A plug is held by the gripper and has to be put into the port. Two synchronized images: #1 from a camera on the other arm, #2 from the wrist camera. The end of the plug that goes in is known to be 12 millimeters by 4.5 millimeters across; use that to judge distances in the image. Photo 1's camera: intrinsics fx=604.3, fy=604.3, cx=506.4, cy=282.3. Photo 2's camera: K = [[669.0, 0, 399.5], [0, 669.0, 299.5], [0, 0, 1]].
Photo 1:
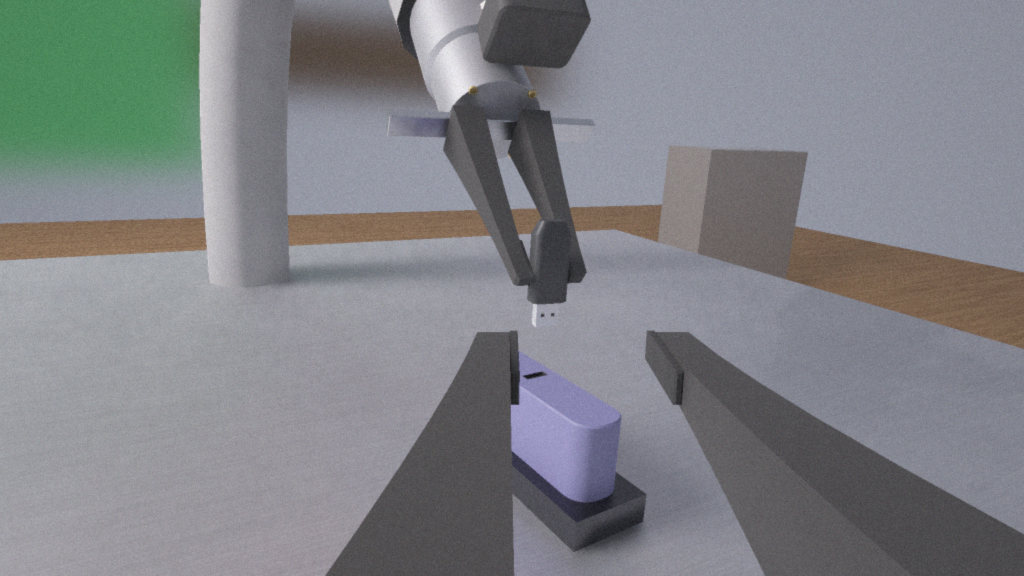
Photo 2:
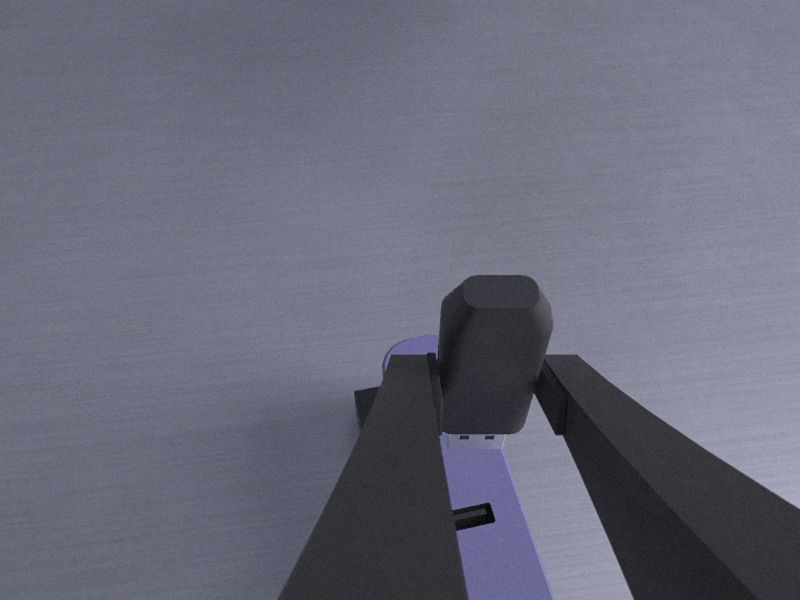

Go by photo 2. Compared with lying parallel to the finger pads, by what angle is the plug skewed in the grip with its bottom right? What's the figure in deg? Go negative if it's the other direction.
0

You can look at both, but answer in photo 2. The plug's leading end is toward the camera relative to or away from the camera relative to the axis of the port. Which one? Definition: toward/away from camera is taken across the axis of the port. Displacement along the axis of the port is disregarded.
Away

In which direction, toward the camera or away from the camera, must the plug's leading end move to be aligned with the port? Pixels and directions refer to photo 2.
Toward

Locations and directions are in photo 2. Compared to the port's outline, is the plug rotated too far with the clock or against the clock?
with

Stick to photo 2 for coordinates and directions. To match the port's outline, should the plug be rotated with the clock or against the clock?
against
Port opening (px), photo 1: [535, 375]
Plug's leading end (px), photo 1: [544, 324]
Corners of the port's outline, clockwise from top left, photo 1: [521, 375], [542, 371], [548, 374], [527, 379]
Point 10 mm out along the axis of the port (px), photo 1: [536, 356]
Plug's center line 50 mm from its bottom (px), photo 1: [552, 221]
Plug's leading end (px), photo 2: [473, 440]
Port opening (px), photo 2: [468, 517]
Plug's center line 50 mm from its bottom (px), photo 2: [500, 293]
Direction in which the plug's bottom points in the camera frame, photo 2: [0.00, 0.63, 0.78]
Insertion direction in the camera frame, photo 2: [0.00, 0.63, 0.78]
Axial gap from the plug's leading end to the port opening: 28.8 mm
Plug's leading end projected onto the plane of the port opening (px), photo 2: [464, 493]
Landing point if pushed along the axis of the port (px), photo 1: [541, 380]
